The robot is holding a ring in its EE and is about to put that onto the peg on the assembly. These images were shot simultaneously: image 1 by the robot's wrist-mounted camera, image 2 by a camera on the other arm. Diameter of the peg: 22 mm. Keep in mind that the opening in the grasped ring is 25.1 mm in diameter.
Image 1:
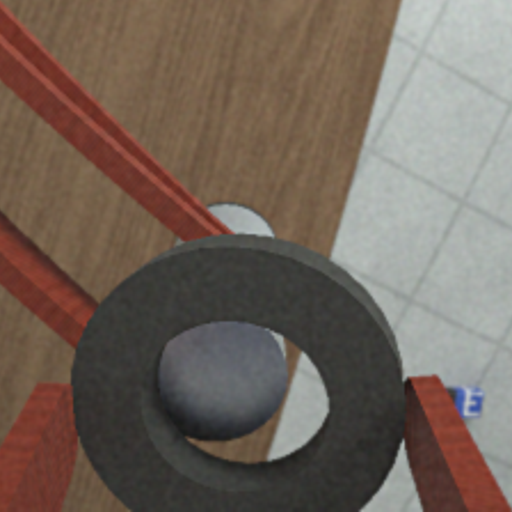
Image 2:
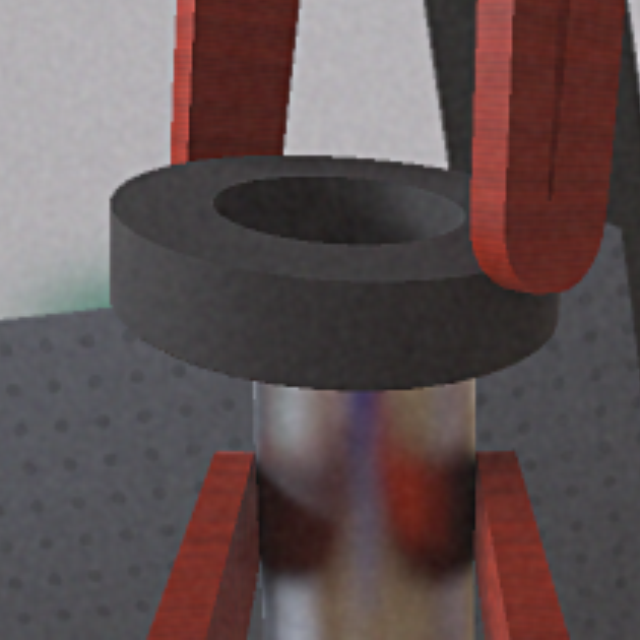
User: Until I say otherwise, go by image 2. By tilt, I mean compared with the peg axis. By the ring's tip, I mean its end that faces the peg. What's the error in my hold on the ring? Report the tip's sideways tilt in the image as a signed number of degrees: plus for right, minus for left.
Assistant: -4°

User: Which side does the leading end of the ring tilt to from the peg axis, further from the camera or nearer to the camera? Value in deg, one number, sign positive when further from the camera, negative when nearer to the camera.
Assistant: 7

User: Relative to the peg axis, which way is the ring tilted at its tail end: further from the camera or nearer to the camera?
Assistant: Nearer

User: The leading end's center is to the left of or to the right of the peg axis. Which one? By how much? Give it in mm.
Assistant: 2.9 mm left

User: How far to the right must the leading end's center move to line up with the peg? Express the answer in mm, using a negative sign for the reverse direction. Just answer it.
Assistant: 2.9

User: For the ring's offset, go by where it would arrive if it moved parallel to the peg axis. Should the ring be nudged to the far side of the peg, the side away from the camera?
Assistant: No

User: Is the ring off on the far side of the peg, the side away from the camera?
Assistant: Yes
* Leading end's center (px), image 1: [244, 384]
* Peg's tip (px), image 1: [212, 376]
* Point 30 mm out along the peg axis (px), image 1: [202, 465]
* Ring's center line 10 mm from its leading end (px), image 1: [233, 409]
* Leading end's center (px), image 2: [334, 301]
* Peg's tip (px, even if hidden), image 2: [363, 344]
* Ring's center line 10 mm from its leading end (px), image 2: [339, 207]
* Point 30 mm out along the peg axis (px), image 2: [360, 43]
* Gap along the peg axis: 3.7 mm
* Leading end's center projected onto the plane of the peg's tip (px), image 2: [334, 335]
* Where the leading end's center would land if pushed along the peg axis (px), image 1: [244, 376]

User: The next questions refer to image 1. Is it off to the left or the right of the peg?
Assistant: right

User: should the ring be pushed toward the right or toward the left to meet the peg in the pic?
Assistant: toward the left
